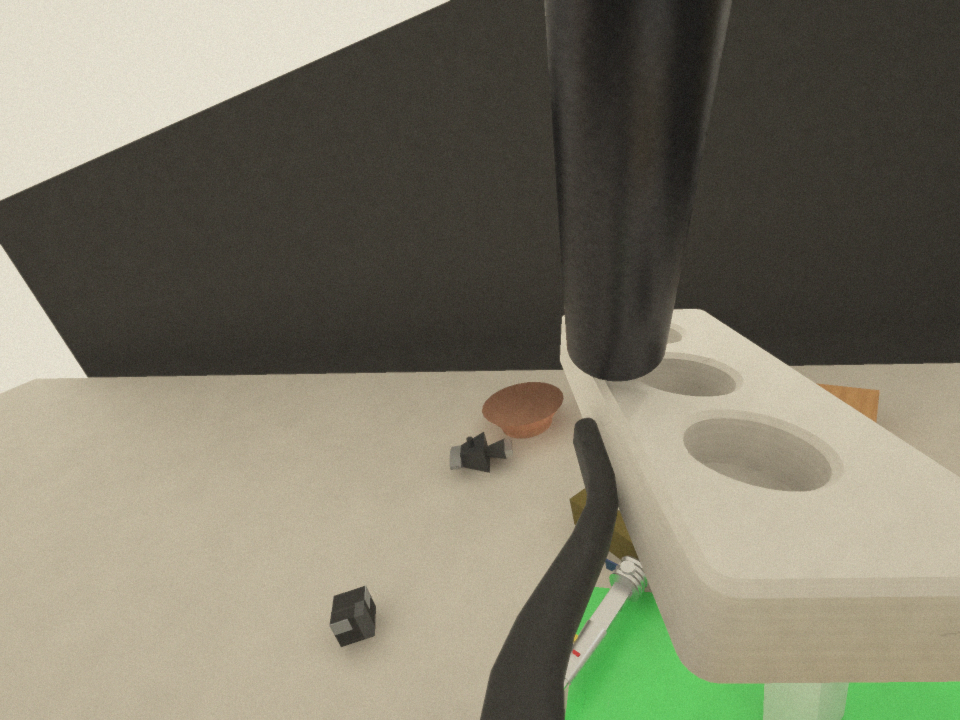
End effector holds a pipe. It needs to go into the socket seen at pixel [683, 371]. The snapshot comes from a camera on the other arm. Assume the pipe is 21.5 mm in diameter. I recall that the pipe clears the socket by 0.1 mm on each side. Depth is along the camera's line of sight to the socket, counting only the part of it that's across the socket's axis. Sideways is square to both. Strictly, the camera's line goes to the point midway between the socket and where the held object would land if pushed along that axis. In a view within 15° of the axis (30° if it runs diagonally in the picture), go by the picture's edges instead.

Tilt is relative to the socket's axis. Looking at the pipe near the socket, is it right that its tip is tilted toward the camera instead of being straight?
No
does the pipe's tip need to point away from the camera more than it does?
no
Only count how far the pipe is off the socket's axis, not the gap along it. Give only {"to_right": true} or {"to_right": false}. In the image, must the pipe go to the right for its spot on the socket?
{"to_right": true}
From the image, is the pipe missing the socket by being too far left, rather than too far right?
Yes
